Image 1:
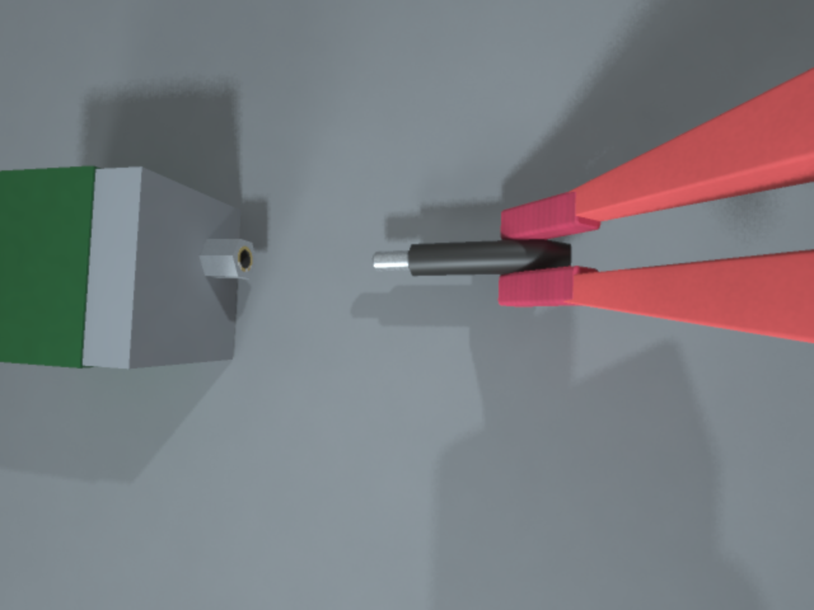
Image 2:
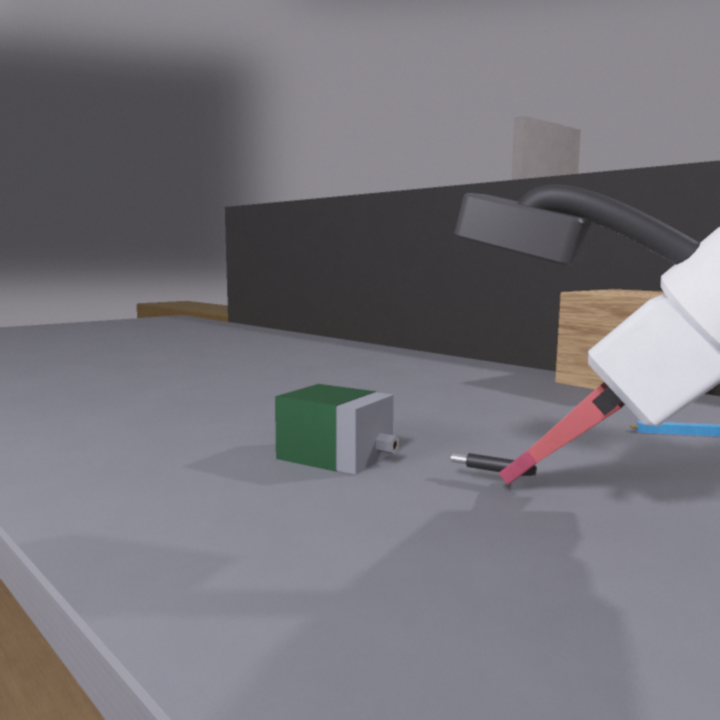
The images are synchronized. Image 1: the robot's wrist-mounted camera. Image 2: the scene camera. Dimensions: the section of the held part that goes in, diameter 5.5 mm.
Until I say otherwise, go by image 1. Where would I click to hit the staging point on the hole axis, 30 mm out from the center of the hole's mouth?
[339, 259]
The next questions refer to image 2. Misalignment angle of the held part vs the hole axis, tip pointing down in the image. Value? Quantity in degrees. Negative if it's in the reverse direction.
1
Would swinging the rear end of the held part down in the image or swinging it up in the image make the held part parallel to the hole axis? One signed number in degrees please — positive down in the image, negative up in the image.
1
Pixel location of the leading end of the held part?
[451, 457]
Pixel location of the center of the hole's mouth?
[394, 445]
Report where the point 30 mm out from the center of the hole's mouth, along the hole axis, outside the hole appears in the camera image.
[437, 452]
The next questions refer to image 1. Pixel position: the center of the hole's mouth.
[245, 259]
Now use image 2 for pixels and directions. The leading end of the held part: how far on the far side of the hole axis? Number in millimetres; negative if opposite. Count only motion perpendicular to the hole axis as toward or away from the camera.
0.3
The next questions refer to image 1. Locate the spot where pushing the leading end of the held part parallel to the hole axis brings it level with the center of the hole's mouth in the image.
[247, 260]
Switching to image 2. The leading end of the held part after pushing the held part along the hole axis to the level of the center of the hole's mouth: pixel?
[394, 447]
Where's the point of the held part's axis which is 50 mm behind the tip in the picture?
[532, 470]
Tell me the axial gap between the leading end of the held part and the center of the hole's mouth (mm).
39.6 mm
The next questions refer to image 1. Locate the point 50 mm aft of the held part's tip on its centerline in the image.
[563, 255]
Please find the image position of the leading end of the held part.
[374, 261]
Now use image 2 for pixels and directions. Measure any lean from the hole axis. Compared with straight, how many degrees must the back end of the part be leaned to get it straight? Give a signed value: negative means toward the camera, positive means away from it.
-2°
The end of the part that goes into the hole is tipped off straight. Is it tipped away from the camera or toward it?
toward
